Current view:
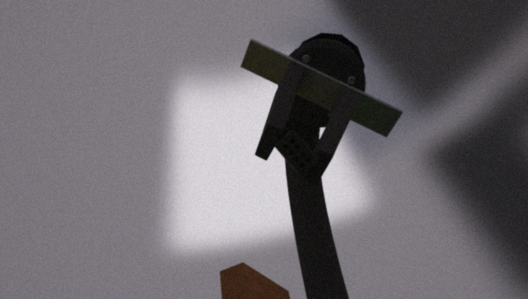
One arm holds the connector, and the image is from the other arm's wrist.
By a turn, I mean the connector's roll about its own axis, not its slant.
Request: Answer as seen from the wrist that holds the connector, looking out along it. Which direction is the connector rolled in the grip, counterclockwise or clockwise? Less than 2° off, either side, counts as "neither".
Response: Counterclockwise
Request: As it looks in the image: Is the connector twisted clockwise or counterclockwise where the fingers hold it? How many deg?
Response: Clockwise, 24°
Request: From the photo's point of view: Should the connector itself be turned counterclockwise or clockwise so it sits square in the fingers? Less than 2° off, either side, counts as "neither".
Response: Counterclockwise
